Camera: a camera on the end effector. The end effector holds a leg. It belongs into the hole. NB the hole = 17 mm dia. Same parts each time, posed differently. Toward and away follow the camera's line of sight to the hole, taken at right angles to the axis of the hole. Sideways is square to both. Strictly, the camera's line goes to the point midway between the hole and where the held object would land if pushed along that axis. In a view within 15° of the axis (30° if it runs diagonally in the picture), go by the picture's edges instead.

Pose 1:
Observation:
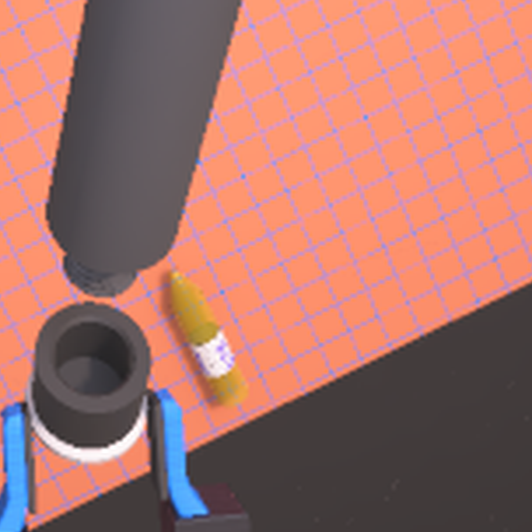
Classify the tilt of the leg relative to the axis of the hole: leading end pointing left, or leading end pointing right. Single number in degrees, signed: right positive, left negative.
-3

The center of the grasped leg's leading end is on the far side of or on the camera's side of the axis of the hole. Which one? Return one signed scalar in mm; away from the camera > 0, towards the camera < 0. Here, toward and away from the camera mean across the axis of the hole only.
5.7

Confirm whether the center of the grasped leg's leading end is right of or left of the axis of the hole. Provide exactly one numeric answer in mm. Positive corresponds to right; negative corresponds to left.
-1.2
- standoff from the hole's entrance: 27.0 mm

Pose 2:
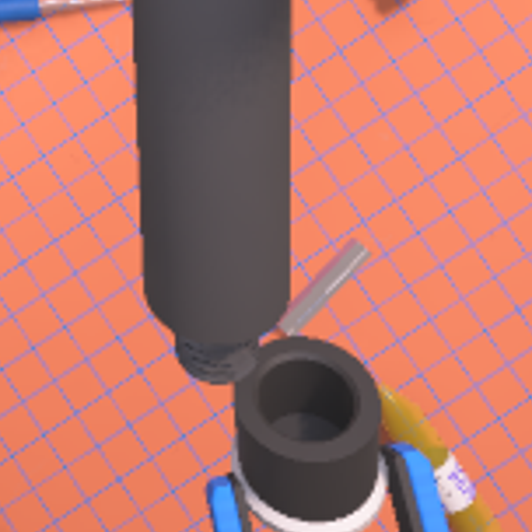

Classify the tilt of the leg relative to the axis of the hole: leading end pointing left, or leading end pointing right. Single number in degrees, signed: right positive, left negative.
-3

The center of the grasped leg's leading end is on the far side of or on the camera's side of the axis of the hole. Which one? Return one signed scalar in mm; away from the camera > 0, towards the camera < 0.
6.0

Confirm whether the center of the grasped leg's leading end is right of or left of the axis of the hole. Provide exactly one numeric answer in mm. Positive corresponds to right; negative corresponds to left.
-15.4

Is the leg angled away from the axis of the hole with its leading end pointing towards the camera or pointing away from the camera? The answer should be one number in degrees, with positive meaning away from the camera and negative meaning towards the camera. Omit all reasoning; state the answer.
-1
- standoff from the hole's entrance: 4.0 mm

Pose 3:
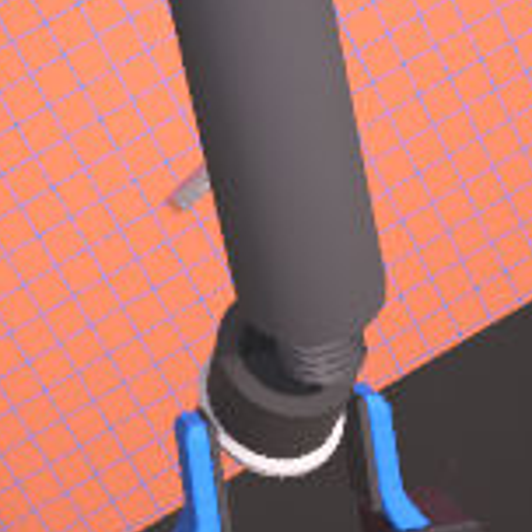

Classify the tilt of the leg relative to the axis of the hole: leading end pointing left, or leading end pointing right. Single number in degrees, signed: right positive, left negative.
20

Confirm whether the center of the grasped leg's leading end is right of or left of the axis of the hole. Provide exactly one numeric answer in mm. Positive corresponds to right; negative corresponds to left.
6.0

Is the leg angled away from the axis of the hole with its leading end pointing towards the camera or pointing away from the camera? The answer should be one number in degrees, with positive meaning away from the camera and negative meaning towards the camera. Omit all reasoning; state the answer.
-4
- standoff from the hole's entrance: 2.6 mm

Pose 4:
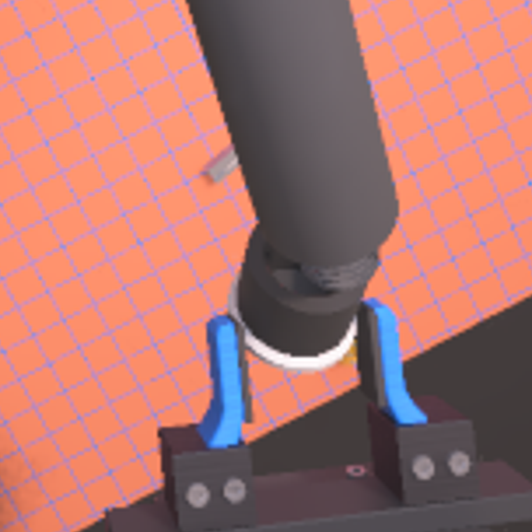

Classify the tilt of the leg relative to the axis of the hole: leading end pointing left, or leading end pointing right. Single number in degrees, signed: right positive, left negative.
18

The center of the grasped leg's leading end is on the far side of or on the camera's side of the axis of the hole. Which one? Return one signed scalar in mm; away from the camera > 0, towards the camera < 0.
-6.7

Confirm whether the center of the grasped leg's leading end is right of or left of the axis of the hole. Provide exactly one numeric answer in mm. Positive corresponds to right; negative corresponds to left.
5.8
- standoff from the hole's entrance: 14.3 mm

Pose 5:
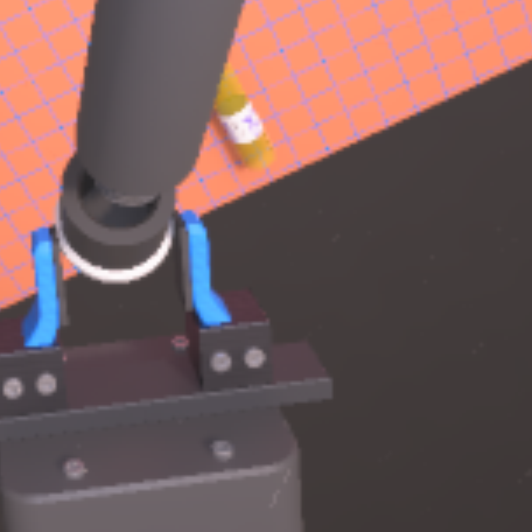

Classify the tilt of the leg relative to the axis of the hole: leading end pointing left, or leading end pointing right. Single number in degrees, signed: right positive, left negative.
-1

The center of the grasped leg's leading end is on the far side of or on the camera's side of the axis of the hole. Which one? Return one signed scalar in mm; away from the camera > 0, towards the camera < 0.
2.1

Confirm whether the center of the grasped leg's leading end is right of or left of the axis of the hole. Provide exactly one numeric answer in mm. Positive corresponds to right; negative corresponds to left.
1.7

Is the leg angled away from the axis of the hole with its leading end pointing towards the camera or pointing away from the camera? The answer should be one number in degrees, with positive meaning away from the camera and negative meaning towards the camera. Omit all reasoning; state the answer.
-3
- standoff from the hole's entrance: 4.0 mm
